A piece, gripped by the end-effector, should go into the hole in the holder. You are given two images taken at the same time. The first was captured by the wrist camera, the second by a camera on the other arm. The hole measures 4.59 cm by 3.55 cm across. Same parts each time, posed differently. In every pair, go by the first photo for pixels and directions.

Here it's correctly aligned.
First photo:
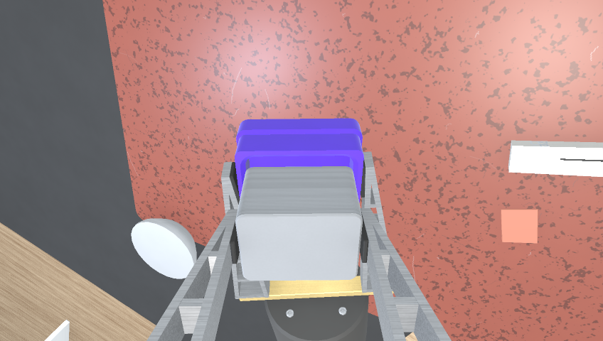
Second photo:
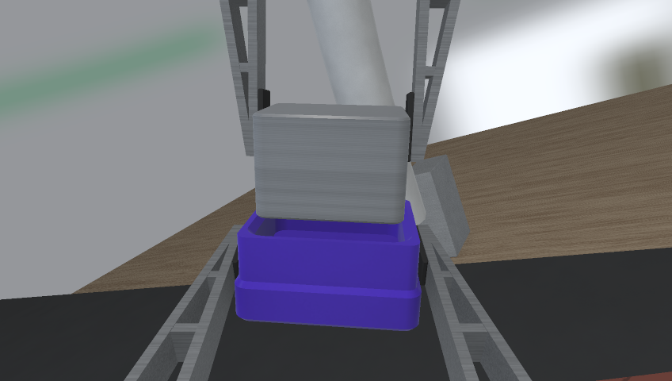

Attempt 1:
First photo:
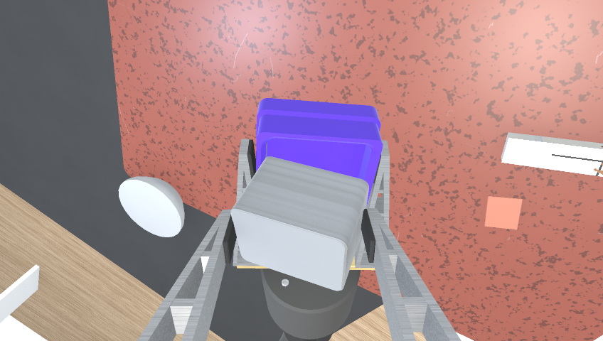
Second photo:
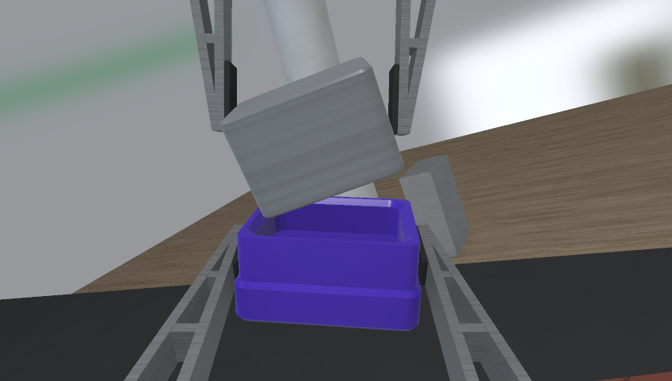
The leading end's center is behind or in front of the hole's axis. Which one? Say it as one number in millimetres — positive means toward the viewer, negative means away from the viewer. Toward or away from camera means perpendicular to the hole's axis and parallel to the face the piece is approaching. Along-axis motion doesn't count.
0.4
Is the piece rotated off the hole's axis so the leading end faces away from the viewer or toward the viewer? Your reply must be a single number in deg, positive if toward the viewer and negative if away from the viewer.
4
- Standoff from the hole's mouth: 13.2 mm

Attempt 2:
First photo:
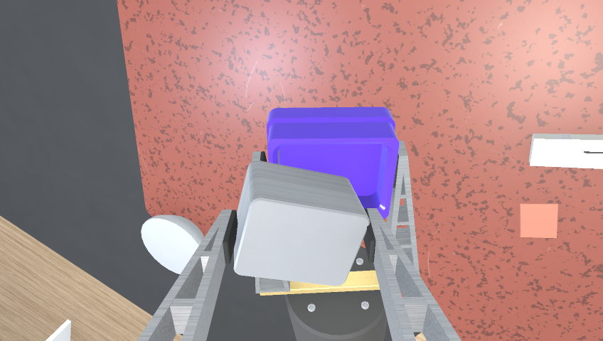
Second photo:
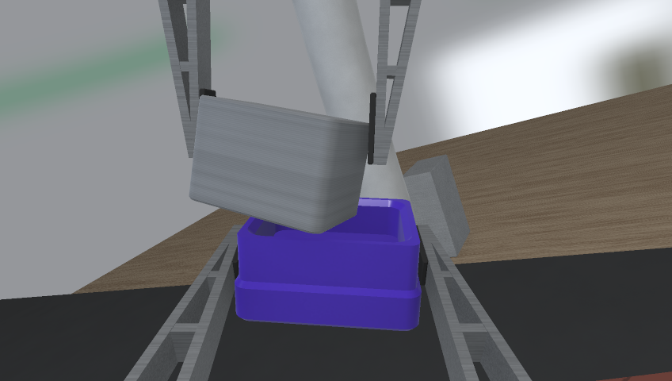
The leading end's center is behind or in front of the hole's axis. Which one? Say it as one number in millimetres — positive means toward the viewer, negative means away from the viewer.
-6.8
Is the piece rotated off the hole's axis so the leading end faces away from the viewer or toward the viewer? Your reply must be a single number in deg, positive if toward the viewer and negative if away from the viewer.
-7
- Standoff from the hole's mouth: 4.6 mm

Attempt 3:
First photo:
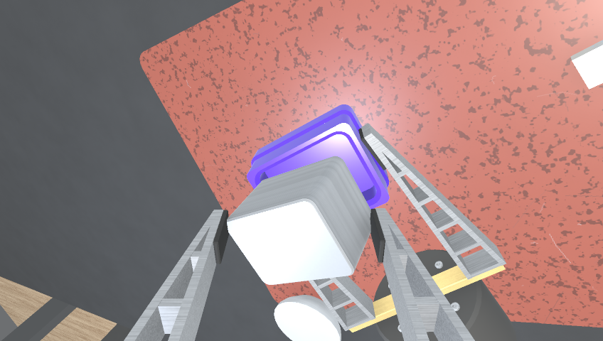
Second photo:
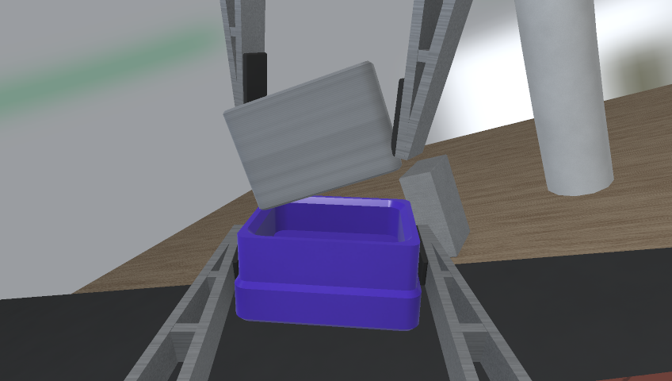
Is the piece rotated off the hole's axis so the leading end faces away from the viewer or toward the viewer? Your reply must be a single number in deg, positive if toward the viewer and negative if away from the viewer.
11
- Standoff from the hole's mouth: 13.0 mm
